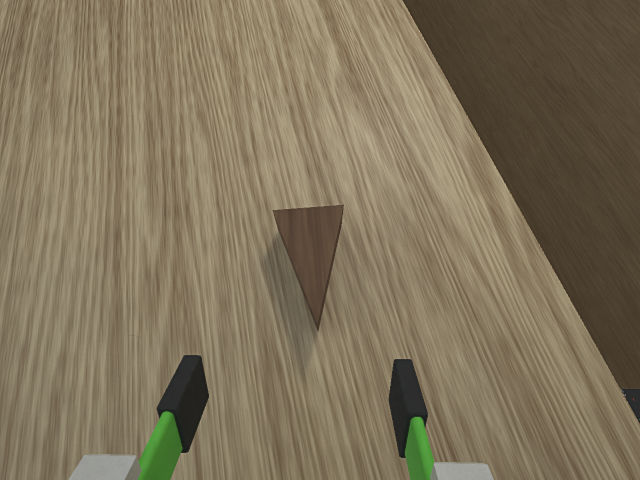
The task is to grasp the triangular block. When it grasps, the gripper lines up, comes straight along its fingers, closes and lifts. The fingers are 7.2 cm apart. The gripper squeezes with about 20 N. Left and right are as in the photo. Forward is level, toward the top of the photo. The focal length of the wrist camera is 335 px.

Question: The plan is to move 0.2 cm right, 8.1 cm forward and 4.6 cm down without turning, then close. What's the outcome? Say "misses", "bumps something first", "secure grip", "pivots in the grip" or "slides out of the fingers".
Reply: secure grip
